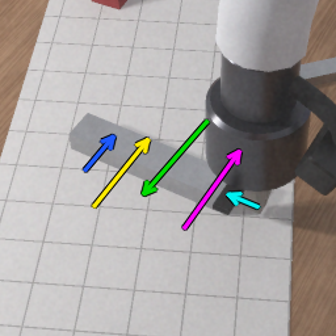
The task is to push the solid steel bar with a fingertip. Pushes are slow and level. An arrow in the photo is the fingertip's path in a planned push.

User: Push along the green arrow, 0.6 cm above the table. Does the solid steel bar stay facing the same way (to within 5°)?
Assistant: No.
